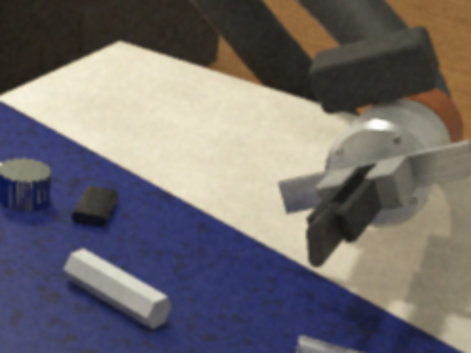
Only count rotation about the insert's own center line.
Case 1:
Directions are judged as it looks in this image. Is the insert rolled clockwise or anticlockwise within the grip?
clockwise
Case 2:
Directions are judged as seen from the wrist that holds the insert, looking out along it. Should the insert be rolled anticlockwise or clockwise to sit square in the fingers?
clockwise
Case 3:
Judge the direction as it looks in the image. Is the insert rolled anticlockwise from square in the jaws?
no
